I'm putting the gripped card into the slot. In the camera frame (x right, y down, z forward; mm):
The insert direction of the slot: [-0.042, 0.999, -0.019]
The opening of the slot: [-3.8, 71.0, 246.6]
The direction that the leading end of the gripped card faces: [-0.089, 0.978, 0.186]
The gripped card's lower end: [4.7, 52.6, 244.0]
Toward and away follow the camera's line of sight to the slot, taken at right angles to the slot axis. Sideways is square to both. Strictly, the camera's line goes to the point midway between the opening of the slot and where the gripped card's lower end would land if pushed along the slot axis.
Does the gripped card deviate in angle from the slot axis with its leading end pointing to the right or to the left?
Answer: left
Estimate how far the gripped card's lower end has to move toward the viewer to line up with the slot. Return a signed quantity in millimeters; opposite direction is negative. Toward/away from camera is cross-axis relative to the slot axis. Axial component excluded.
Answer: -3
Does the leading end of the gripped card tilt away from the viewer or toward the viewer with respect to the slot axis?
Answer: away
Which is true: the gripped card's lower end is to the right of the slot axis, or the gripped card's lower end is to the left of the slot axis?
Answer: right
